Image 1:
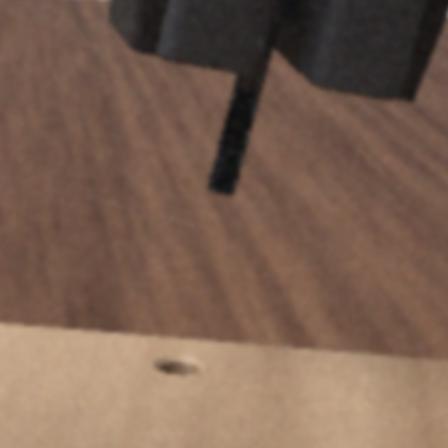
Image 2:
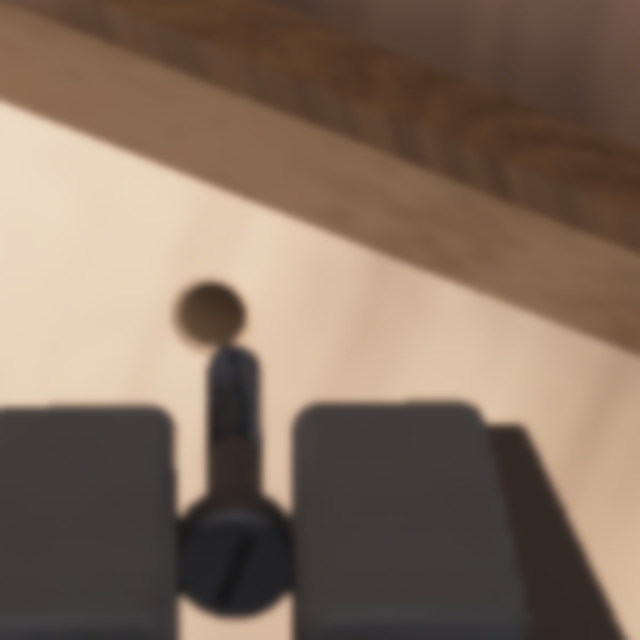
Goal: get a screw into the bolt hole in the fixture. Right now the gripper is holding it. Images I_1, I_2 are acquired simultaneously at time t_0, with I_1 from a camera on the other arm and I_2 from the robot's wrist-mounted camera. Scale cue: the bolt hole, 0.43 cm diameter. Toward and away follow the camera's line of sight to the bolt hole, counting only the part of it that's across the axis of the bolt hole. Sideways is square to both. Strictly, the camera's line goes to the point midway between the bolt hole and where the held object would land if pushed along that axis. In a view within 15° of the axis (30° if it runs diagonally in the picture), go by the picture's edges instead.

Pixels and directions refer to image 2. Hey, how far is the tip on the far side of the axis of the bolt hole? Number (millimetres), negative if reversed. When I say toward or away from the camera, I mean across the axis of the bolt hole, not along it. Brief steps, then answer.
Image 2: tip at (233, 367), bolt hole at (212, 316)
Image 1: tip at (220, 190), bolt hole at (179, 365)
Let g be the gap along the axis, d the offset away from image 2's camera, and s the offset to the right in image 2
s ≈ 2.3 mm
In image 2 it looks 2.0 mm out along the axis: 0.36 g + 0.93 d - 0.02 s = 2.0
In image 1 it looks 17.0 mm out along the axis: 0.93 g - 0.35 d - 0.04 s = 17.0
Solving: g = 16.8 mm, d = -4.3 mm
Answer: -4.3
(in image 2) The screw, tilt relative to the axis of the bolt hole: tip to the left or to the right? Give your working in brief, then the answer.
Tip at (233, 367)
20 mm back along its center line: (235, 562)
If it were straight, that would be at (167, 522)
The difference has a component of 78.0 px to the right
At about 22.13 px/mm, that's 78.0 / 22.13 = 3.5 mm
Its rear end leans asin(3.5 / 20) = 10° that way, so its tip points to the left
Answer: left
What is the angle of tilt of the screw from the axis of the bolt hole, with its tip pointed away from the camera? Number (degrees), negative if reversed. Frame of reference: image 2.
-2
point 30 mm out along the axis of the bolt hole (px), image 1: (201, 61)
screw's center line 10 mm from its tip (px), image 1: (246, 94)
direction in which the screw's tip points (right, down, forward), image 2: [-0.03, -0.33, 0.94]
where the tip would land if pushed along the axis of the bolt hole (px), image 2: (274, 269)
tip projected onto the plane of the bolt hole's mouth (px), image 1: (208, 352)
